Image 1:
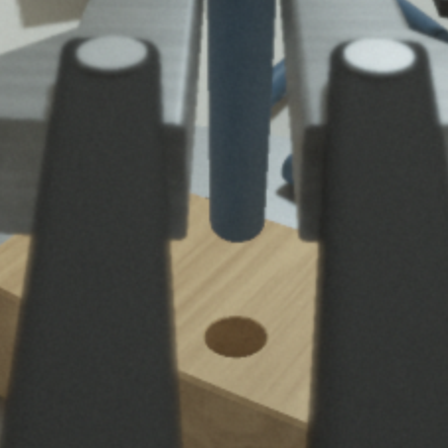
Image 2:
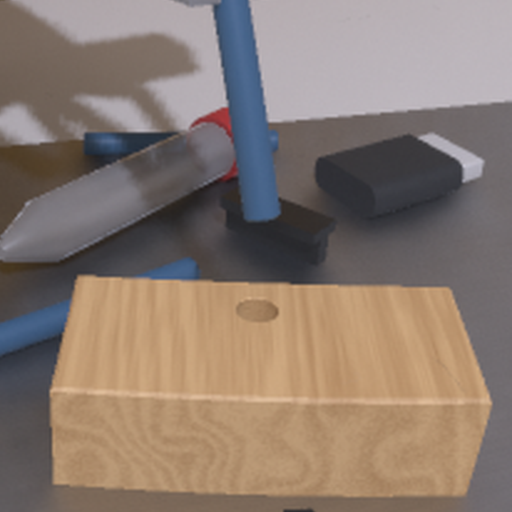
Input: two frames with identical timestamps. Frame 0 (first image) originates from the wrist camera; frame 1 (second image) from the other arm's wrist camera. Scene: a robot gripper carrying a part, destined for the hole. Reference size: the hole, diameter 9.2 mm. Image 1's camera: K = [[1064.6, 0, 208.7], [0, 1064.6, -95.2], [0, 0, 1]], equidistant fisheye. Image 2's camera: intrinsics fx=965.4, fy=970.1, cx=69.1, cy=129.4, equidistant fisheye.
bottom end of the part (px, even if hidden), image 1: (237, 222)
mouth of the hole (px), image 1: (235, 336)
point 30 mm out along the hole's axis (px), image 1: (238, 167)
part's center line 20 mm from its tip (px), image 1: (239, 130)
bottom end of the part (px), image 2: (262, 218)
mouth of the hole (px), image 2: (257, 309)
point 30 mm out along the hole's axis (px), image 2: (267, 183)
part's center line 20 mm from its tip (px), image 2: (248, 120)
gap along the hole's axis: 21.6 mm
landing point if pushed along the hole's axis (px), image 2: (255, 307)
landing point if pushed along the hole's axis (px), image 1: (235, 340)
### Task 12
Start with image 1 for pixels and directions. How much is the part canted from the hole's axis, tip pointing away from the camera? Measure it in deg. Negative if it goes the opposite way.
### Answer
21
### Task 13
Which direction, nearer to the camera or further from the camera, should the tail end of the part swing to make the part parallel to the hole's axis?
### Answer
further
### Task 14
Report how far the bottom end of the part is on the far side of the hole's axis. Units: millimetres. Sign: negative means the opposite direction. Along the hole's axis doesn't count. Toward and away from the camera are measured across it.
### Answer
-1.0
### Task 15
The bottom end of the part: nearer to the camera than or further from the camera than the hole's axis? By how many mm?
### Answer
1.0 mm nearer
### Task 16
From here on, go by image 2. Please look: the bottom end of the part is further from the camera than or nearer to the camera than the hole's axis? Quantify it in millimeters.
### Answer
0.8 mm further
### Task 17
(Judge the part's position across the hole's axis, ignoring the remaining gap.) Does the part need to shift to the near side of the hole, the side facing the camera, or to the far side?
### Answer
near
